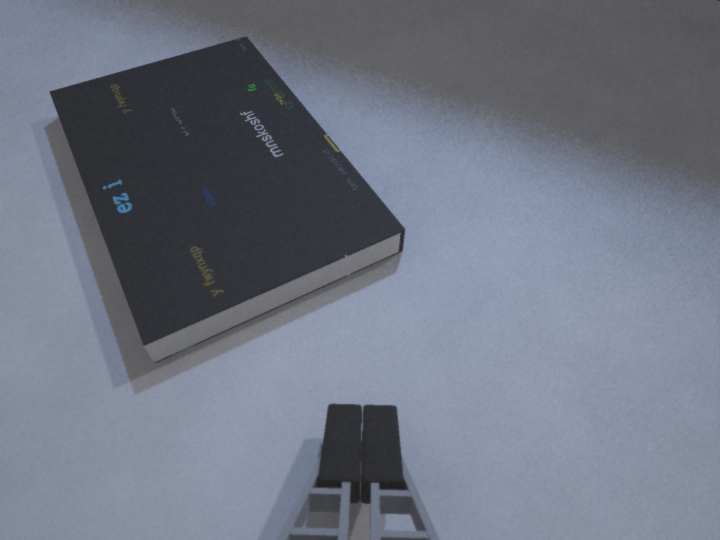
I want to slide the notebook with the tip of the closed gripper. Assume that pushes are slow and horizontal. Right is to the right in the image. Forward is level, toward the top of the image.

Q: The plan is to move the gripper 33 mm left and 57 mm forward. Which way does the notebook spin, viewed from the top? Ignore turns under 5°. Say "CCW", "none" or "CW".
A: none

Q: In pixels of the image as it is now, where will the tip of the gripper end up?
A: (268, 260)

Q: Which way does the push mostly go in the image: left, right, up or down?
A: up

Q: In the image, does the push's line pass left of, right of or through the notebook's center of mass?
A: Through it
